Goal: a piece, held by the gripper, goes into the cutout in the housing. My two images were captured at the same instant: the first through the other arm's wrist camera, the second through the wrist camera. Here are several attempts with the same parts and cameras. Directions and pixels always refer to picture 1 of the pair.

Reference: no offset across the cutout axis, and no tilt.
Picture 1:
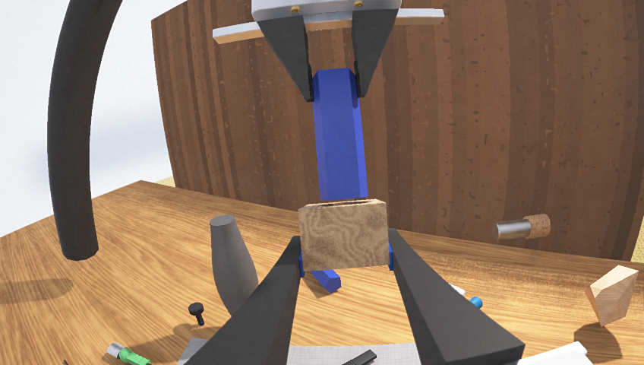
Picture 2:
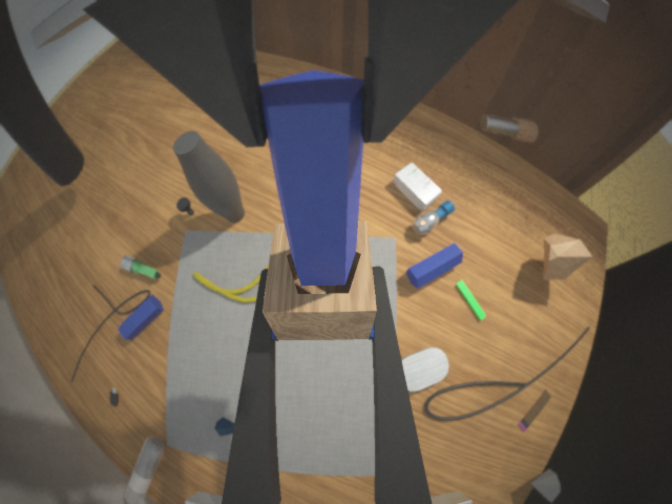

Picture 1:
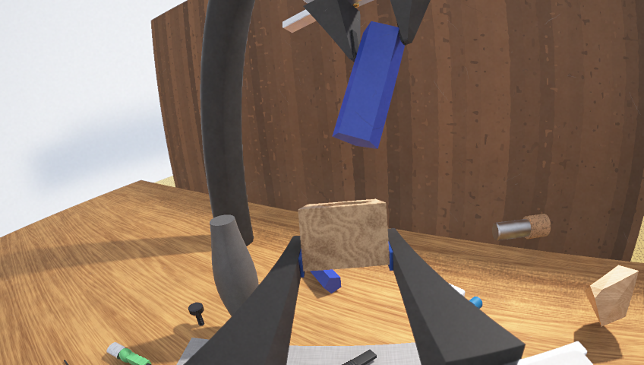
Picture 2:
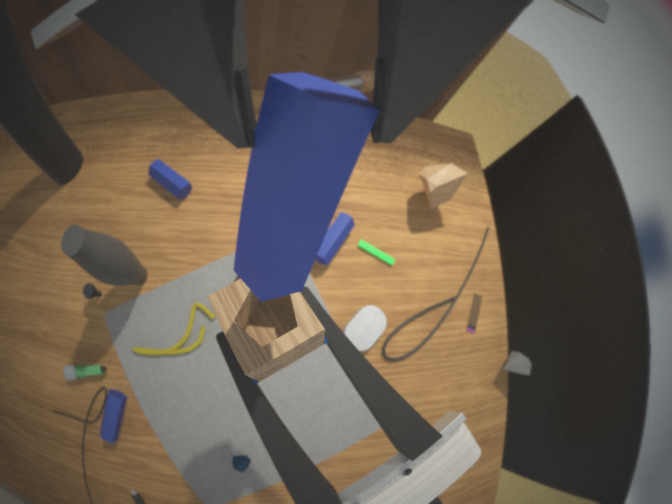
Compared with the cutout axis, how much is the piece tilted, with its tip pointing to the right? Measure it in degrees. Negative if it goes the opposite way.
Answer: -21

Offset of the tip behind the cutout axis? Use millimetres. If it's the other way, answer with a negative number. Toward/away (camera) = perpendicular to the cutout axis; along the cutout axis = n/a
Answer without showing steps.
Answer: 0.7
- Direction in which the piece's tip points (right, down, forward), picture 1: [-0.28, 0.96, -0.03]
